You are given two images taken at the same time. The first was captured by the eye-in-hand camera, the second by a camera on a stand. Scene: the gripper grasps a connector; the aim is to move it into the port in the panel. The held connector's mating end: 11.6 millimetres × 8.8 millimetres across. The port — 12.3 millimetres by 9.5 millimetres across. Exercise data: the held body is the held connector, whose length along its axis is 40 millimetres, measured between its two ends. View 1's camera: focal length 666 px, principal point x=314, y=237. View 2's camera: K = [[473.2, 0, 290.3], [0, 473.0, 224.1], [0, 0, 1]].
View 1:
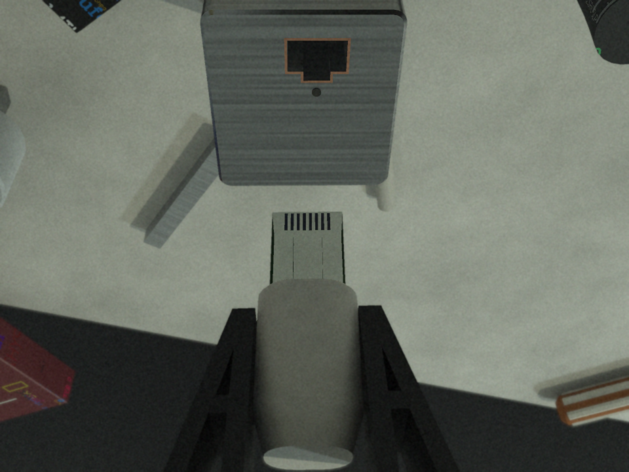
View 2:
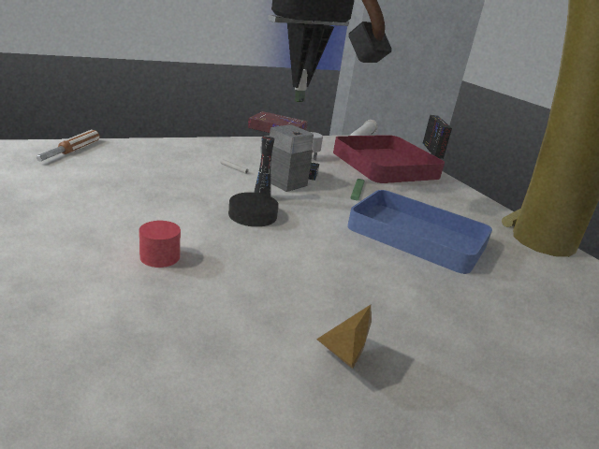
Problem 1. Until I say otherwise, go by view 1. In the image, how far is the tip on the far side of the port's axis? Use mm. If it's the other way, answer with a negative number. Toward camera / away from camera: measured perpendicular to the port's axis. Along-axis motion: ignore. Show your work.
View 1: tip at x=307, y=223, port at x=317, y=56
View 2: tip at x=299, y=101, port at x=297, y=133
Let g be the gap along the axis, d the offset away from view 1's camera, and s the offset to the right in view 1
s ≈ -2.9 mm
In view 1 it looks 27.2 mm out along the axis: 0.53 g + 0.85 d + 0.02 s = 27.2
In view 2 it looks 41.4 mm out along the axis: 0.96 g + 0.18 d - 0.21 s = 41.4
Solving: g = 41.3 mm, d = 6.3 mm
Final answer: 6.3

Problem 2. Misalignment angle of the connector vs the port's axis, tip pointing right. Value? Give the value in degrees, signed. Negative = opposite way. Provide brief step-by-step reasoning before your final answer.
Tip at x=307, y=223
30 mm back along its center line: x=308, y=388
If it were straight, that would be at x=311, y=378
The difference has a component of 3.7 px left
At about 7.1 px/mm, that's 3.7 / 7.1 = 0.5 mm
Its tail end leans asin(0.5 / 30) = 1° that way, so its tip points right
Final answer: 1

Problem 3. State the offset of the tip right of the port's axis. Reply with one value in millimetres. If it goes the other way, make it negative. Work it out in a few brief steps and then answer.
Tip at x=307, y=223, port at x=317, y=56
Gap along the axis ≈ 41.3 mm
Pushed straight in, it lands at x=304, y=82
Its miss has a component of 13.7 px left
Scale that way ≈ 4.8 px/mm
Offset = 13.7 / 4.8 = 2.9 mm
Final answer: -2.9

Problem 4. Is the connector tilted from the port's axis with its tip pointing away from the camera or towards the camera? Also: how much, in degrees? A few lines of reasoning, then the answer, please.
If it were straight, the connector would be seen about 46° from end-on
It's seen about 52° from end-on
Its tail end leans 52 - 46 = 6° away from the camera, so its tip points towards the camera
Final answer: 6 degrees towards

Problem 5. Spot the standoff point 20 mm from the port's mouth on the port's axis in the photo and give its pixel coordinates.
x=320, y=115

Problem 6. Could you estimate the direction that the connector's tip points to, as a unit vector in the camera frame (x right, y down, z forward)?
[-0.01, -0.80, 0.60]

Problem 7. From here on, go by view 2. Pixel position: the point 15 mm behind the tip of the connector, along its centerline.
x=300, y=89

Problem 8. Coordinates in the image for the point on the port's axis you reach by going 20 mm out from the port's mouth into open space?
x=299, y=119

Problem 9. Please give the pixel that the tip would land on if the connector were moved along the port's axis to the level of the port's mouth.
x=295, y=132

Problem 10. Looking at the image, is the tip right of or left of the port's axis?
left
